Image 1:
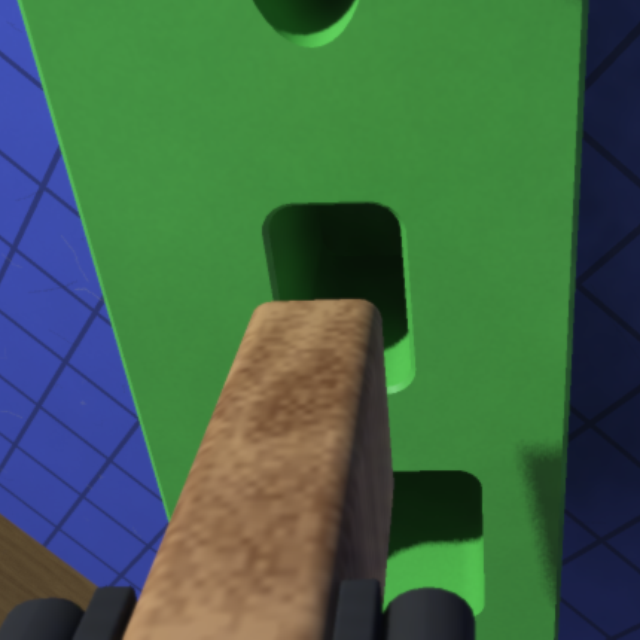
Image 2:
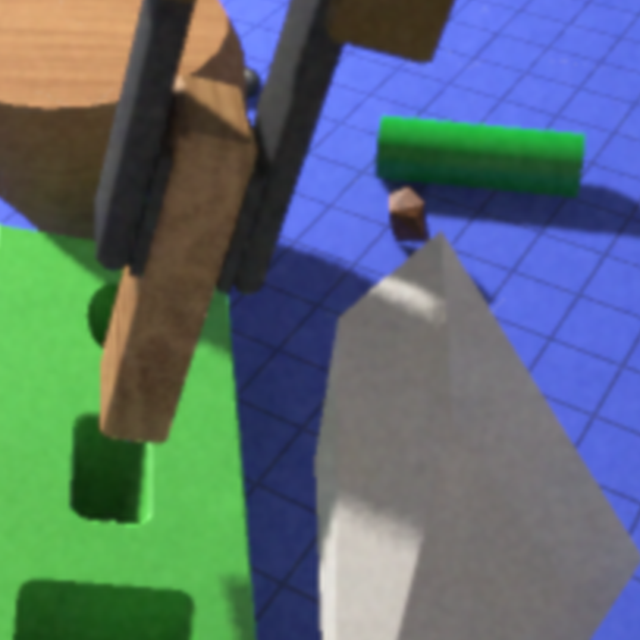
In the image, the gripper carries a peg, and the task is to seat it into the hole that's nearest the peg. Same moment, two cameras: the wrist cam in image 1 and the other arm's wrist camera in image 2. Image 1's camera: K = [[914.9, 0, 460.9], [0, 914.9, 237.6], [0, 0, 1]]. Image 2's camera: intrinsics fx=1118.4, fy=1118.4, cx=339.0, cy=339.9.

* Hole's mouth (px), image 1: (342, 305)
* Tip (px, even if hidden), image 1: (327, 399)
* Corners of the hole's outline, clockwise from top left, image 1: (263, 208), (398, 205), (412, 389), (293, 392)
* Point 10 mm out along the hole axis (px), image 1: (332, 362)
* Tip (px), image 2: (132, 403)
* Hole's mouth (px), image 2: (111, 466)
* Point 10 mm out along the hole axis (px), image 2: (122, 432)
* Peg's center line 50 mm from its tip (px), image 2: (199, 164)
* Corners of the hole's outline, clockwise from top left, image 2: (76, 412), (148, 421), (149, 524), (71, 516)
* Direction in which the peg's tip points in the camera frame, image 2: [-0.31, 0.79, 0.53]
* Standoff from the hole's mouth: 17 mm
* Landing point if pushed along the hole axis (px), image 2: (114, 462)
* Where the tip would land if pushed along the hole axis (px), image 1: (345, 297)

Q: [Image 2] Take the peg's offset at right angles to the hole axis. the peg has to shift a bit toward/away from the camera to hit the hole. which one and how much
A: toward, 1 mm

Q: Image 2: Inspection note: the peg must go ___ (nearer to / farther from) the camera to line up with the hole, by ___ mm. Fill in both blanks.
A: Nearer to, 1 mm

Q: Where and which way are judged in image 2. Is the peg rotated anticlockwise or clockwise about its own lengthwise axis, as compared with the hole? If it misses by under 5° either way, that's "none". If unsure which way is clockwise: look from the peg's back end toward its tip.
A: none

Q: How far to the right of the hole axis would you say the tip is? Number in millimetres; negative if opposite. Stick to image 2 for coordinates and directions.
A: 0

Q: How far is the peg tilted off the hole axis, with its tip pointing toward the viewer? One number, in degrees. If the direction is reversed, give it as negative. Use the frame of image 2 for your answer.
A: +7

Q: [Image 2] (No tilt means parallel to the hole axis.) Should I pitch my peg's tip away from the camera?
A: Yes.
